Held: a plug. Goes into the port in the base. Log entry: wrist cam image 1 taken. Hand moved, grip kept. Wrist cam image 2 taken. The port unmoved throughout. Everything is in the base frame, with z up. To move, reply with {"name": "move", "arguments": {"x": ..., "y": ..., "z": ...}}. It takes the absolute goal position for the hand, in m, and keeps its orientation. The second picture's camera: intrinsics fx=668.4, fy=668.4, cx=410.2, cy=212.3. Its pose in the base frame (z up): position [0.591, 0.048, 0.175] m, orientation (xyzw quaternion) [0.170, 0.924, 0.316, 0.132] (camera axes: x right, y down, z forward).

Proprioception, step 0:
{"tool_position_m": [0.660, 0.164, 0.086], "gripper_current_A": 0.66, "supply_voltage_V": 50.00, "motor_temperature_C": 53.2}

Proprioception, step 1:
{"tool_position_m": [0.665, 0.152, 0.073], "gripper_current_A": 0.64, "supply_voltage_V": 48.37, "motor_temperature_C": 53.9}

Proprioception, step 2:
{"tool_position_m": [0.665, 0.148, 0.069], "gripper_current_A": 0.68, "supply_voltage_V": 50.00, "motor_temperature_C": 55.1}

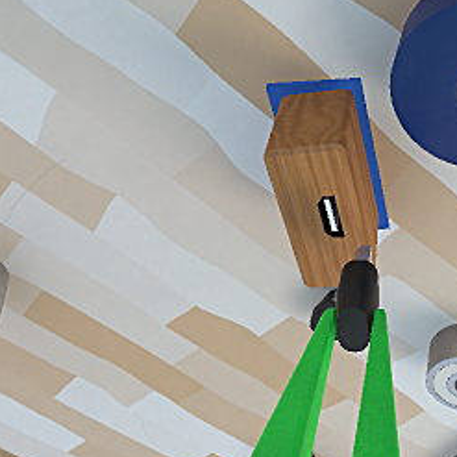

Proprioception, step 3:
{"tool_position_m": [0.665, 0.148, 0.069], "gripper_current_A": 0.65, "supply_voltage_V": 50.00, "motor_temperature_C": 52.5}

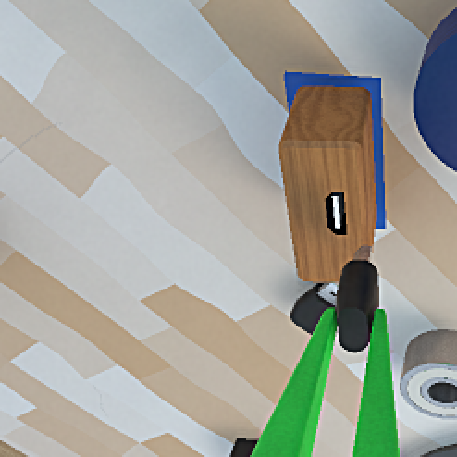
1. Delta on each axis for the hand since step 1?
[0.000, -0.004, -0.004]

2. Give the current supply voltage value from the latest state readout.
50.00 V
